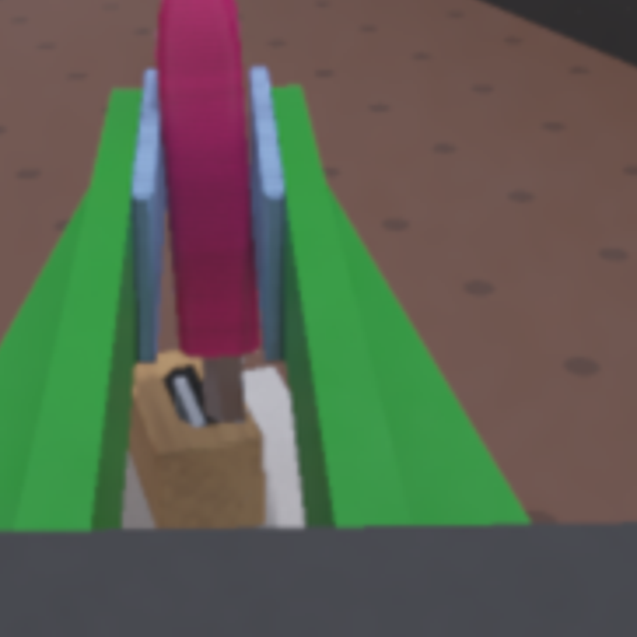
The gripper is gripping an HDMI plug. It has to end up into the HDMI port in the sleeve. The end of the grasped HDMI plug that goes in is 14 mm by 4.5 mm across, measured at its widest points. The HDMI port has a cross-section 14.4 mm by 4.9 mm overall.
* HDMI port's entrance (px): (189, 395)
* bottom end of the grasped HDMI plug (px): (225, 389)
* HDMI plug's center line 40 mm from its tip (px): (199, 56)
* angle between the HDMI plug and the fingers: 89.0°
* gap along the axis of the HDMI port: 8.8 mm
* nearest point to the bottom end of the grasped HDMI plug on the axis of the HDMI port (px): (186, 330)
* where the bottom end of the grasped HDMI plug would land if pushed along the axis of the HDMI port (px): (227, 459)
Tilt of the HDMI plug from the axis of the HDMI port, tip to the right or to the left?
right
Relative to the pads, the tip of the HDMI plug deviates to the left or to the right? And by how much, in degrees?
right, 3.3°
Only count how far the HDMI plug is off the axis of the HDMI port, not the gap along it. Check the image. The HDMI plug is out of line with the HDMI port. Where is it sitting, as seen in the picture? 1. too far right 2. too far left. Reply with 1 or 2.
1
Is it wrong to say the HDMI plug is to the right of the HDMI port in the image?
No
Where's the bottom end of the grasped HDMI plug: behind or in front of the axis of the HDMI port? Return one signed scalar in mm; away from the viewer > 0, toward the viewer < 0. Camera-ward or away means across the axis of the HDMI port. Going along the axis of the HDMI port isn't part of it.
-13.8
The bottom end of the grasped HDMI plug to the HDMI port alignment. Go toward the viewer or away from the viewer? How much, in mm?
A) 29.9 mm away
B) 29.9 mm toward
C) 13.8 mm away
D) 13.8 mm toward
C
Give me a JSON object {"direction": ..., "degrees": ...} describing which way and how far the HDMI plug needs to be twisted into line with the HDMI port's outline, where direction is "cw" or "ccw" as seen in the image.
{"direction": "ccw", "degrees": 14.1}
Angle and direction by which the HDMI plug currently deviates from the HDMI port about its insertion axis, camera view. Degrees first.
14.1° clockwise
